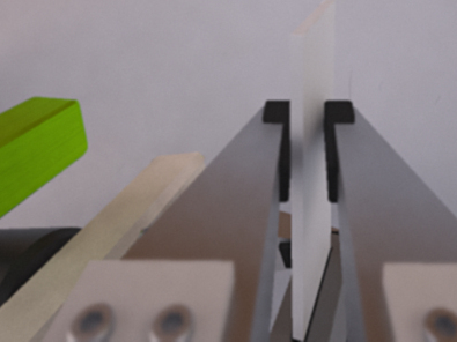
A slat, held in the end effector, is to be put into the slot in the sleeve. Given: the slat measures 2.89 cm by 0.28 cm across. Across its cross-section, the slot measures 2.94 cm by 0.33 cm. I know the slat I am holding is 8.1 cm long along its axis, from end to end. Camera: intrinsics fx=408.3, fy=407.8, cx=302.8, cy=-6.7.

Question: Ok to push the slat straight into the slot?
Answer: Yes. It's lined up and straight, so slide it straight in.
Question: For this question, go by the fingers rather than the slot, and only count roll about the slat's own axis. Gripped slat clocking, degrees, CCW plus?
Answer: -16°
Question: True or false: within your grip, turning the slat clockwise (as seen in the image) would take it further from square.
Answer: True
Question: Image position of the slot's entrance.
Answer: (313, 288)
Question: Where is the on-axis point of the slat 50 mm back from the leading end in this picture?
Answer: (314, 131)
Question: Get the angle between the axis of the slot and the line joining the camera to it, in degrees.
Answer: 40 degrees
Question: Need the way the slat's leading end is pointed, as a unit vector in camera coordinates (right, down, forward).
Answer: [0.00, 0.97, 0.24]
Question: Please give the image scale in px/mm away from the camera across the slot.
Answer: 3.3
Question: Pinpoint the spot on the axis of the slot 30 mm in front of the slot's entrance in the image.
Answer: (313, 198)
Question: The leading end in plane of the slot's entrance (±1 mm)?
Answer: yes
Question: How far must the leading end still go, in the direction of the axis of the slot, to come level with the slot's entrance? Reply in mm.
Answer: 0 mm
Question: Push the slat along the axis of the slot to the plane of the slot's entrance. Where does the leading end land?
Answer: (313, 288)
